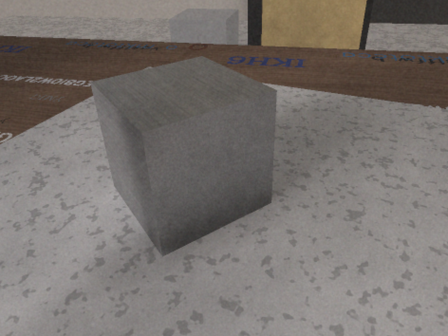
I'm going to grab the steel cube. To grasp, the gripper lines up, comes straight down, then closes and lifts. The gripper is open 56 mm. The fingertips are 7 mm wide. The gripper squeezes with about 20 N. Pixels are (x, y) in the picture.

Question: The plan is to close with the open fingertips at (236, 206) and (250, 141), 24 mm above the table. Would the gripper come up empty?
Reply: Yes.
